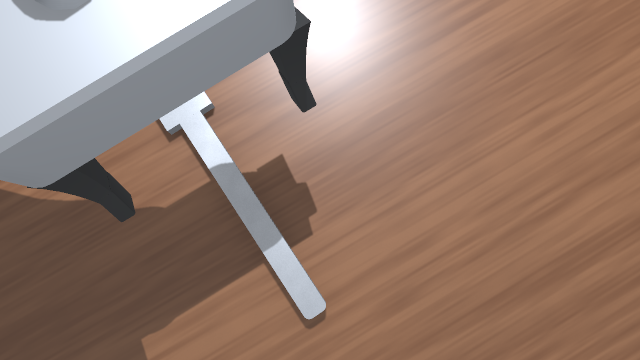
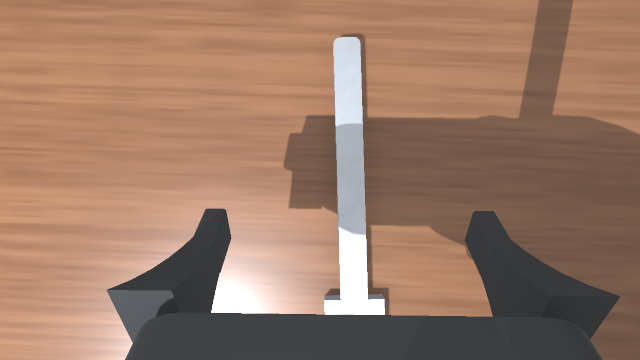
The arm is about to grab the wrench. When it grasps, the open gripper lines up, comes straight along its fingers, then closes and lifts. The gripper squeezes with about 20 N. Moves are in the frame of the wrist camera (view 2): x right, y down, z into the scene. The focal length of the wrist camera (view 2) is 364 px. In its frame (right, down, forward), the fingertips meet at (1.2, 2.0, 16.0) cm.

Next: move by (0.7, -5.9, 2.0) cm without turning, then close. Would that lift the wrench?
No

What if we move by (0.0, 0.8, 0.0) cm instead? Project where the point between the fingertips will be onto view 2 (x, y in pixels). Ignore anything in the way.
(348, 242)

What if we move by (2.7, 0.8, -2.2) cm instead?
(423, 253)

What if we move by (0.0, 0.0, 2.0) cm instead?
(344, 220)
